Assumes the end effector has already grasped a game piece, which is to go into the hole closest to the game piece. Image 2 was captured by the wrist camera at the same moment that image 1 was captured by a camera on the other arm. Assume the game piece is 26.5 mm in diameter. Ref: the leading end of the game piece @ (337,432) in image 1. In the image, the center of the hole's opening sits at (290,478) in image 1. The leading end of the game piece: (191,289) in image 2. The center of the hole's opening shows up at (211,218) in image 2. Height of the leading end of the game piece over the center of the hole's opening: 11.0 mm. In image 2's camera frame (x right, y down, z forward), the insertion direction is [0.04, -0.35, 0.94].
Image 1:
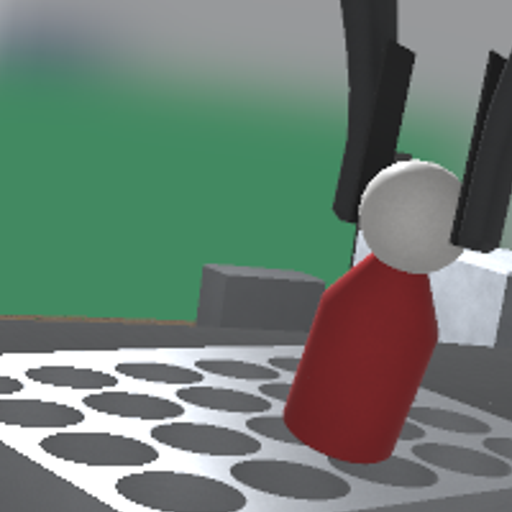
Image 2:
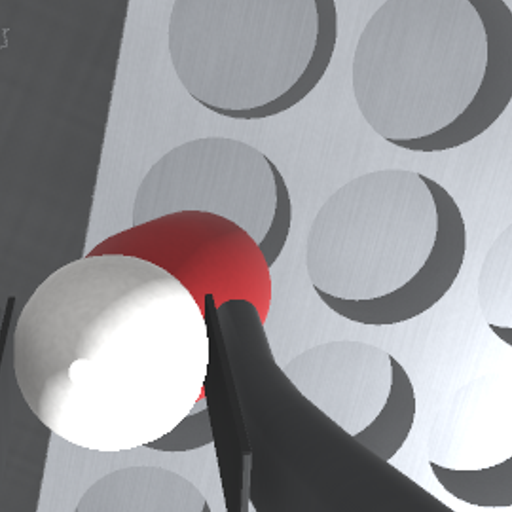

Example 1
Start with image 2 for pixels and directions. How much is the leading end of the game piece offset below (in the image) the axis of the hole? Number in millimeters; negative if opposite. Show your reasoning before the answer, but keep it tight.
Leading end at (191,289), hole at (211,218)
Gap along the axis ≈ 11.0 mm
Pushed straight in, it lands at (187,274)
Its miss has a component of 56.8 px down in the image
Scale that way ≈ 5.62 px/mm
Offset = 56.8 / 5.62 = 10.1 mm
Answer: 10.1
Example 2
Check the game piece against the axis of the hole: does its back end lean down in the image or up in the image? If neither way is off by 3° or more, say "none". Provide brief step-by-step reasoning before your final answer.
Leading end at (191,289)
50 mm back along its center line: (117,347)
If it were straight, that would be at (221,389)
The difference has a component of 36.1 px up in the image
At about 7.63 px/mm, that's 36.1 / 7.63 = 4.7 mm
Its back end leans asin(4.7 / 50) = 5° that way, so its leading end points down in the image
Answer: up
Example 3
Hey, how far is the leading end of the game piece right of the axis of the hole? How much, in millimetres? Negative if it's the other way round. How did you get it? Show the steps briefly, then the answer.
Leading end at (191,289), hole at (211,218)
Gap along the axis ≈ 11.0 mm
Pushed straight in, it lands at (187,274)
Its miss has a component of 21.3 px left
Scale that way ≈ 5.71 px/mm
Offset = 21.3 / 5.71 = 3.7 mm
Answer: -3.7
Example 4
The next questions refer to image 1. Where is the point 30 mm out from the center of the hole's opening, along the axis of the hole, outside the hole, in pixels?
(311,348)
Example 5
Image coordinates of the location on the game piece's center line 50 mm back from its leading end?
(411,231)
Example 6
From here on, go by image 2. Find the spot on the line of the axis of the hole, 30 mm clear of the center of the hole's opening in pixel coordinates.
(229,255)
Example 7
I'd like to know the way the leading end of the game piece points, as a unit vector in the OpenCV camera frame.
[0.30, -0.24, 0.92]
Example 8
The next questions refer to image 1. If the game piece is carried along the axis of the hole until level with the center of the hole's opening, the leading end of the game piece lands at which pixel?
(329,477)
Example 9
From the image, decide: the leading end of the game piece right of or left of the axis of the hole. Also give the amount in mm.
right, 8.8 mm
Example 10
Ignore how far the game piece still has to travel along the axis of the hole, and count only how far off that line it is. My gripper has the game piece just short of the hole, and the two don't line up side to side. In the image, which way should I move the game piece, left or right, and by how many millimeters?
Left, 8.8 mm
